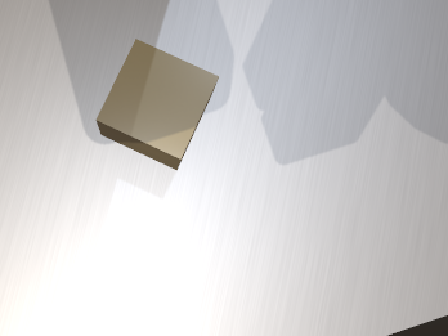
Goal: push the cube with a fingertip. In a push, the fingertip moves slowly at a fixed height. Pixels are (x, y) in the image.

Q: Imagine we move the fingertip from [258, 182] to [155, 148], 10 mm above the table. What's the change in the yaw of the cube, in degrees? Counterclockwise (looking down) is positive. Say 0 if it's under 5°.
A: -48
